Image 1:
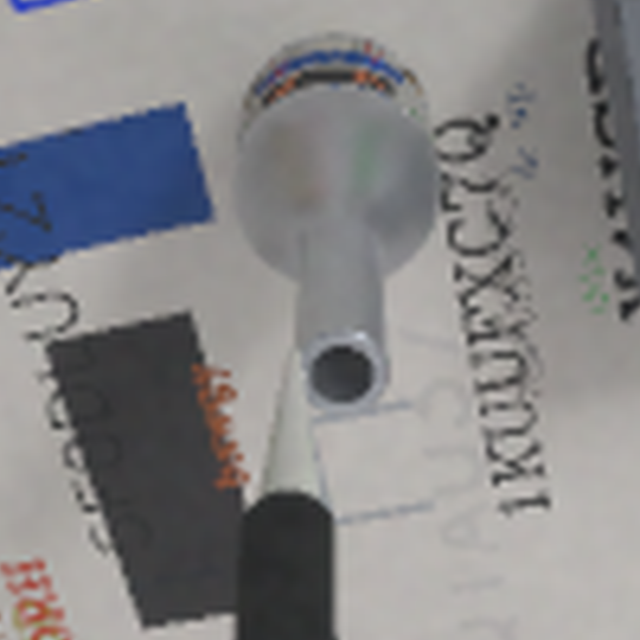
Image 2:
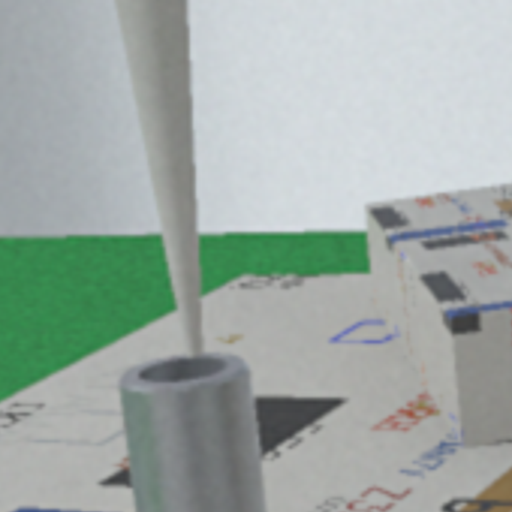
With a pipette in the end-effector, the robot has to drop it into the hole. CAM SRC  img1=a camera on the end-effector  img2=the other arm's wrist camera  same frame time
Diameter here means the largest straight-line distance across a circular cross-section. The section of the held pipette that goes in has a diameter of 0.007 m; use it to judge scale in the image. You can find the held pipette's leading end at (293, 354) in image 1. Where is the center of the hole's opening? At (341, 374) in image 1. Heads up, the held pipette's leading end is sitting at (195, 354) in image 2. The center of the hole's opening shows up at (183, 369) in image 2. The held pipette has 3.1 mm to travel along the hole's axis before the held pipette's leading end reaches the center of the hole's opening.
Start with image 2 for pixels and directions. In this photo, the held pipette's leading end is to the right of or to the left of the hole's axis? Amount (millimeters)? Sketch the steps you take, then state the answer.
Tip at (195, 354), hole at (183, 369)
Gap along the axis ≈ 3.1 mm
Pushed straight in, it lands at (199, 388)
Its miss has a component of 13.5 px right
Scale that way ≈ 11.53 px/mm
Offset = 13.5 / 11.53 = 1.2 mm
So: 1.2 mm right
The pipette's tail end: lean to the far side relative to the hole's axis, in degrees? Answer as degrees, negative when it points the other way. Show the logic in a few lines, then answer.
If it were straight, the pipette would be seen about 76° from end-on
It's seen about 76° from end-on
Its tail end leans 76 - 76 = 0°
So: 0
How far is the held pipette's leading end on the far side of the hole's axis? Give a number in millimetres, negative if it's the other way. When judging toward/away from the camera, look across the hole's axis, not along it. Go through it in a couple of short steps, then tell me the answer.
Image 2: tip at (195, 354), hole at (183, 369)
Image 1: tip at (293, 354), hole at (341, 374)
Let g be the gap along the axis, d the offset away from image 2's camera, and s the offset to the right in image 2
s ≈ 1.2 mm
In image 2 it looks 1.2 mm out along the axis: 0.97 g + 0.25 d = 1.2
In image 1 it looks -5.6 mm across the axis (right is positive): 0.66 d - 0.75 s = -5.6
Solving: g = 3.1 mm, d = -7.1 mm
So: -7.1
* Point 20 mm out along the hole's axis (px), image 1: (344, 457)
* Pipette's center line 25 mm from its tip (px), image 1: (290, 460)
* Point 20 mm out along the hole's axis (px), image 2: (155, 148)
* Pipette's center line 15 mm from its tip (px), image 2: (173, 181)
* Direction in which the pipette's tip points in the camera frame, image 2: [0.15, 0.95, 0.27]
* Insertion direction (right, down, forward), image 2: [0.15, 0.95, 0.27]
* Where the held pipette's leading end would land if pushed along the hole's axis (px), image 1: (294, 342)
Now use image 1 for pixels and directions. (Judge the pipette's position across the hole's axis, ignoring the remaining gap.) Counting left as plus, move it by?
-5.8 mm
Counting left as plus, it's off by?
5.8 mm
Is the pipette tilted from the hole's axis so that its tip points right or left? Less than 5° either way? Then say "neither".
neither
